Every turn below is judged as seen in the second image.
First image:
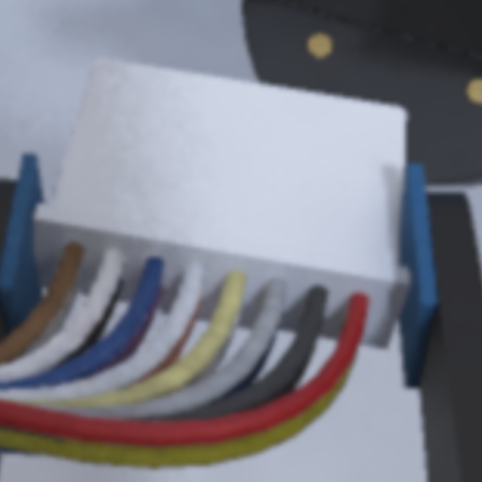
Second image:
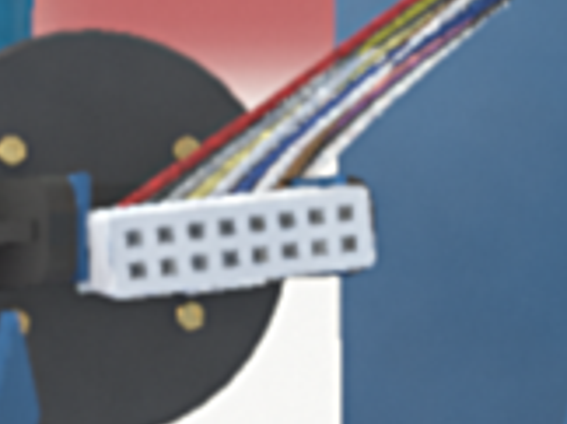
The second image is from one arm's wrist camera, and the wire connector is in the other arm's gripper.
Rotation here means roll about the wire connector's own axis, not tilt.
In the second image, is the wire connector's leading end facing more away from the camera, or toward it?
Toward
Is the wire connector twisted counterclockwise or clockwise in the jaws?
Counterclockwise
